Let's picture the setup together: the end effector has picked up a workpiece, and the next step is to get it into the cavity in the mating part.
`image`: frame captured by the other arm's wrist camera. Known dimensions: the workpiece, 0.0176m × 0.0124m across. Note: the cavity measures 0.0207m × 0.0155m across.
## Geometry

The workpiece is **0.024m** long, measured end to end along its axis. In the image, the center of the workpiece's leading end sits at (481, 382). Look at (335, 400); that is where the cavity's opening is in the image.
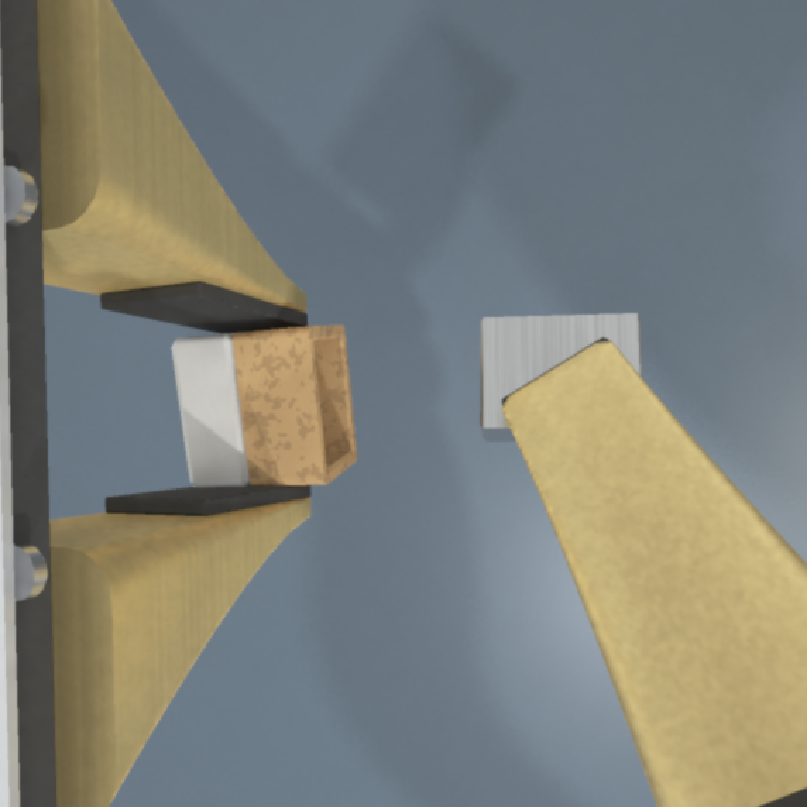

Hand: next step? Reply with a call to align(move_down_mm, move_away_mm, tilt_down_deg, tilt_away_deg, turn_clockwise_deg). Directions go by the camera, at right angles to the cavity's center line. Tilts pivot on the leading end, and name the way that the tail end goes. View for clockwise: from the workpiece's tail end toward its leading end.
align(1.5, -1.1, -3, -2, -20)
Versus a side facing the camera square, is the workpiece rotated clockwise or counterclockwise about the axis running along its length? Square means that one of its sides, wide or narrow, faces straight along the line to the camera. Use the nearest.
Clockwise
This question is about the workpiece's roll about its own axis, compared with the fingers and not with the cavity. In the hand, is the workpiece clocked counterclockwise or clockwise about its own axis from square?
Clockwise
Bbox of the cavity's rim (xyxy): [314, 337, 353, 469]
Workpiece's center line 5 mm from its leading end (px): (512, 381)
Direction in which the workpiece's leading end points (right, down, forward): [-0.99, 0.00, 0.15]
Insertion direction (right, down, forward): [-0.98, 0.05, 0.20]
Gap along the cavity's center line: 2.48 cm
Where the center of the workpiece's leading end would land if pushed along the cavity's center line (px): (336, 391)
